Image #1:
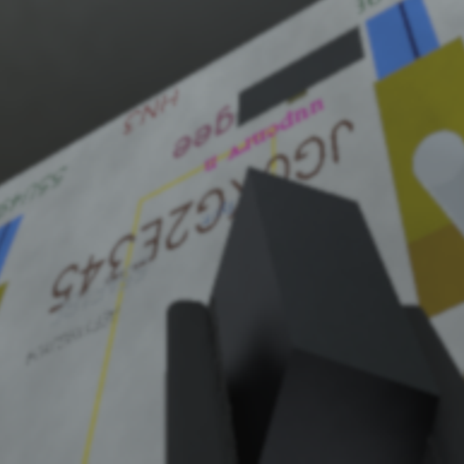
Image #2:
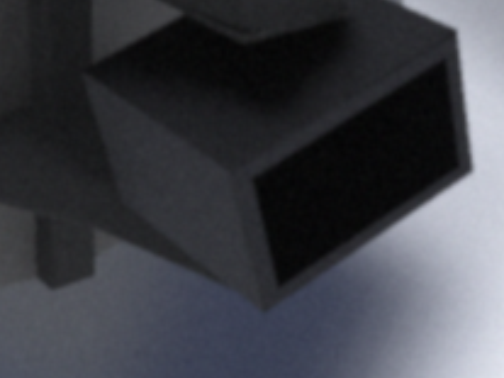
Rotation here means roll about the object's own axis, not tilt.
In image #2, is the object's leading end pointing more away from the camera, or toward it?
Toward
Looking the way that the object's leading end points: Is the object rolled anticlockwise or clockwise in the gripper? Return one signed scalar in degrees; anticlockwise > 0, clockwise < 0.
-17
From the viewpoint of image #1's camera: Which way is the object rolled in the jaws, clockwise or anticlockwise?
Clockwise
